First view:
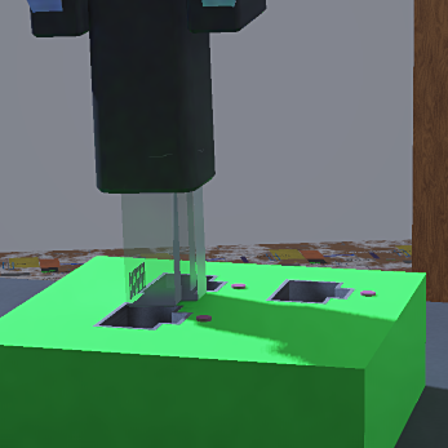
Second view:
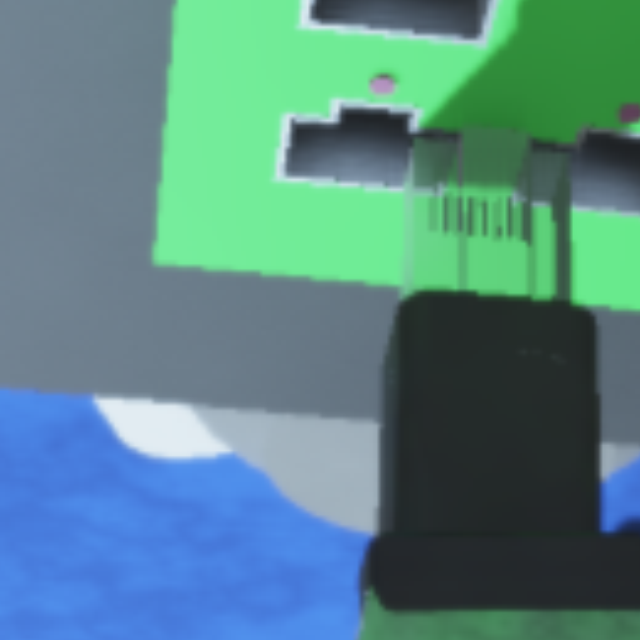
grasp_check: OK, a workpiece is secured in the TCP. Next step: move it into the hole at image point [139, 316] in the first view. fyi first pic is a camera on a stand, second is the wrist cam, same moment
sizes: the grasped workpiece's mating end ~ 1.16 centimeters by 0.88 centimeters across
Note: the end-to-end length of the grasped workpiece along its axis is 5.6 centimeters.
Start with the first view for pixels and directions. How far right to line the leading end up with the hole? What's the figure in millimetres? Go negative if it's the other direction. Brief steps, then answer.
Leading end at [162, 297], hole at [139, 316]
Gap along the axis ≈ 0.3 mm
Pushed straight in, it lands at [162, 299]
Its miss has a component of 23.0 px right
Scale that way ≈ 7.71 px/mm
Offset = 23.0 / 7.71 = 3.0 mm
Answer: -3.0

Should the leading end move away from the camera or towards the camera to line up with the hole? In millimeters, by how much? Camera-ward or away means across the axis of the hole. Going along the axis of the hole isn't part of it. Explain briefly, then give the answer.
The first view: leading end at [162, 297], hole at [139, 316]
The second view: leading end at [484, 168], hole at [603, 180]
Let g be the gap along the axis, d the offset away from the first view's camera, and s the offset to the right in the first view
s ≈ 3.0 mm
In the first view it looks 2.4 mm out along the axis: 0.97 g + 0.24 d = 2.4
In the second view it looks -8.9 mm across the axis (right is positive): -1.0 d = -8.9
Solving: g = 0.3 mm, d = 8.9 mm
Answer: towards, 8.9 mm

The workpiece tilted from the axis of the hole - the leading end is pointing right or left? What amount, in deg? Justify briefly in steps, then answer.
Leading end at [162, 297]
30 mm back along its center line: [152, 71]
If it were straight, that would be at [160, 71]
The difference has a component of 8.6 px left
At about 7.66 px/mm, that's 8.6 / 7.66 = 1.1 mm
Its tail end leans asin(1.1 / 30) = 2° that way, so its leading end points right
Answer: right, 2°
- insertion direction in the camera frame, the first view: [0.00, 0.99, 0.10]
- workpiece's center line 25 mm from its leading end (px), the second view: [486, 464]
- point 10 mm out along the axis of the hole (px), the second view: [611, 289]
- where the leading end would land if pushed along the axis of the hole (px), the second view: [484, 164]

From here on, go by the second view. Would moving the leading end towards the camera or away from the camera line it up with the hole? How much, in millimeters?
away, 2.6 mm

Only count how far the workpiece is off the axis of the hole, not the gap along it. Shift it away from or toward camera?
Away
